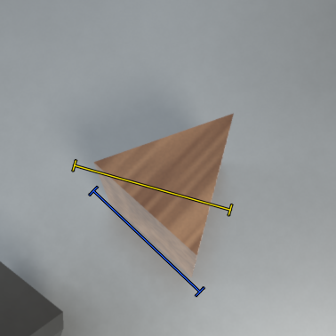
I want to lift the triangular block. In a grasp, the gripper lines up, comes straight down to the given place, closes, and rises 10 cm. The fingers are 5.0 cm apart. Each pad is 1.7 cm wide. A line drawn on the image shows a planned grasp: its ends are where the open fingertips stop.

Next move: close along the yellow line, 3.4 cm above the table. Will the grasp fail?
No
